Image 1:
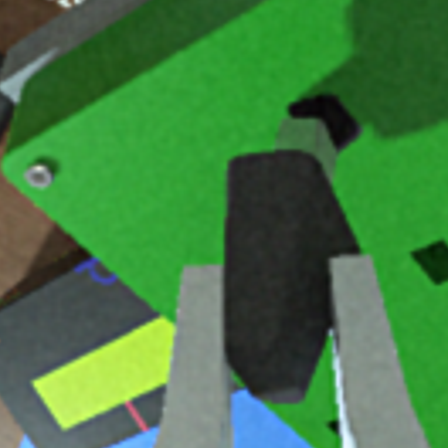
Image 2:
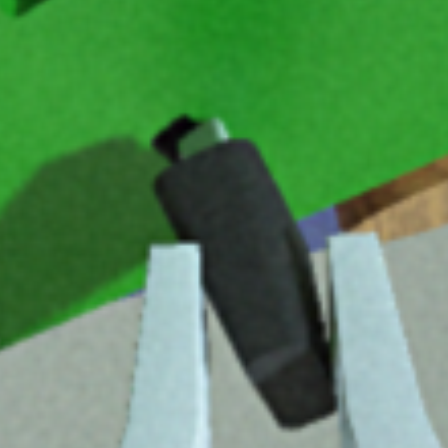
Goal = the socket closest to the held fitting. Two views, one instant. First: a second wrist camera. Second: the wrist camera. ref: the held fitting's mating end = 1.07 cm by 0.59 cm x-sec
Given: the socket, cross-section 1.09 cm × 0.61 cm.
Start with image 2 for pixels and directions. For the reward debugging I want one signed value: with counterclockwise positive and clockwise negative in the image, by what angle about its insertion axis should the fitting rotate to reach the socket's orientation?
14°

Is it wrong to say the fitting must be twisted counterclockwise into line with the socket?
No

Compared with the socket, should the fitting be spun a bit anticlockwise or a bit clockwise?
anticlockwise

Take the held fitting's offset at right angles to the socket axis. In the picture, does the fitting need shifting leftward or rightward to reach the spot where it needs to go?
It needs shifting leftward.

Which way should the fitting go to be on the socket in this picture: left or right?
left

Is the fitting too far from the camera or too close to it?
Too close to the camera, by 1 mm.

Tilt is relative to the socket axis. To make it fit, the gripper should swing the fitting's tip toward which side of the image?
Right

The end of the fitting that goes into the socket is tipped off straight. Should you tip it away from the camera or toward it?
toward

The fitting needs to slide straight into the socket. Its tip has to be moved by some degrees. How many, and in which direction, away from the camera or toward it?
8 degrees, toward the camera.
